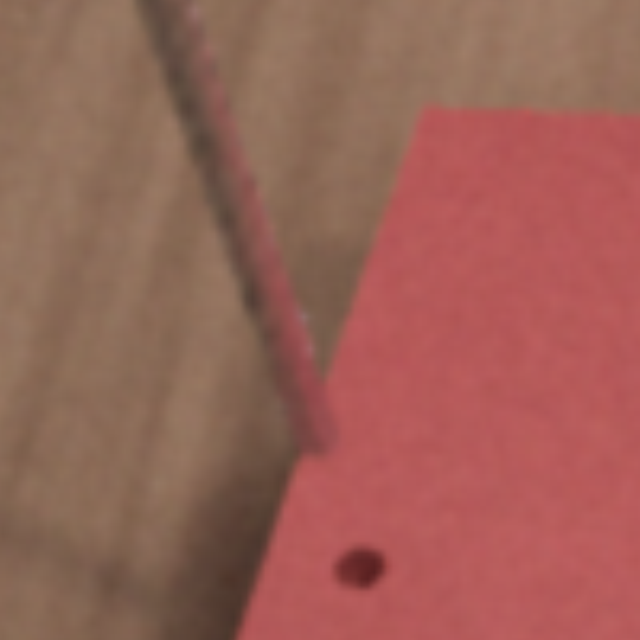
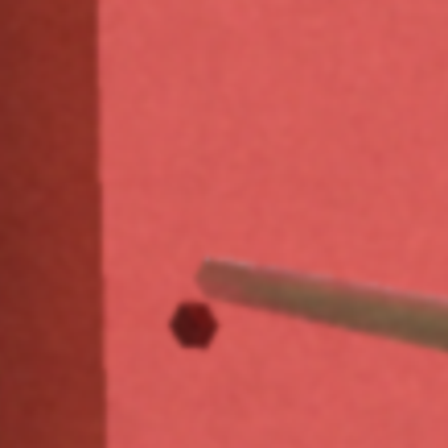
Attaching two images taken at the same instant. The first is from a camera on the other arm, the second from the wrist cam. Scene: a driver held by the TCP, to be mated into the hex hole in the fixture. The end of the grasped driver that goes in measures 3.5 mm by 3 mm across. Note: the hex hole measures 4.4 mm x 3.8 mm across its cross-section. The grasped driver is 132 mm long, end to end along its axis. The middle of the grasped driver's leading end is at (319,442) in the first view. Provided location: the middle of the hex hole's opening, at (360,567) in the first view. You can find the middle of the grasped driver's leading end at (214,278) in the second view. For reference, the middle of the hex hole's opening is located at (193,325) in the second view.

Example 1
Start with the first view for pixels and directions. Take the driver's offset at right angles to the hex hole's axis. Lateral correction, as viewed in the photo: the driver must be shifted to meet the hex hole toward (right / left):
Right
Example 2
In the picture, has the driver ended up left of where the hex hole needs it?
Yes
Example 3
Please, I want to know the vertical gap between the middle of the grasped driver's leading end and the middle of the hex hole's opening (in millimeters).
10 mm
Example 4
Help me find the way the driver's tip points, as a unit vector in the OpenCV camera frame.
[0.07, 0.59, 0.81]
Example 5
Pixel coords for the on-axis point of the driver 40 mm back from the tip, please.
(186,63)
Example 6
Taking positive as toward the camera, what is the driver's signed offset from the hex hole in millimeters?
-4 mm
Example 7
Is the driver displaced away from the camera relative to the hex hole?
Yes
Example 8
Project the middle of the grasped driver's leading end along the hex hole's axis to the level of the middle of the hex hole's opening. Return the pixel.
(342,536)
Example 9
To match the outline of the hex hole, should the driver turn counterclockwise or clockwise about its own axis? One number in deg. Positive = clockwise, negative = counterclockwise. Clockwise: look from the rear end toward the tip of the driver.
0.6
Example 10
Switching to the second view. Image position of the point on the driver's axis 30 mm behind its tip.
(376,311)
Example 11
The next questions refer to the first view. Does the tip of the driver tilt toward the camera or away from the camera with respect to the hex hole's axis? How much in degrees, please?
away, 7.6 degrees
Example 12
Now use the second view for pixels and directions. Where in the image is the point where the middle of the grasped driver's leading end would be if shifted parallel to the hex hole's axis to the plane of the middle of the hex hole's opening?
(167,287)
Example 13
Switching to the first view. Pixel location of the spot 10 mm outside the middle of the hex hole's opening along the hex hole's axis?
(336,471)
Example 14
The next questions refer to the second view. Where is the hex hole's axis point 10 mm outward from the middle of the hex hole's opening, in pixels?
(242,317)
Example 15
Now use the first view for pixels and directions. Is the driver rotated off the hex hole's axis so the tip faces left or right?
right
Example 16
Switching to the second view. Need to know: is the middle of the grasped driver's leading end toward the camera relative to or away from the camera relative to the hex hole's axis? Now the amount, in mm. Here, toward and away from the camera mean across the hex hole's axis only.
toward, 1 mm
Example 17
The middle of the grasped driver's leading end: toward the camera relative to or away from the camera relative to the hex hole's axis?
toward
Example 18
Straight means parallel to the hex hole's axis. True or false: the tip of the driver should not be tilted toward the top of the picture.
True
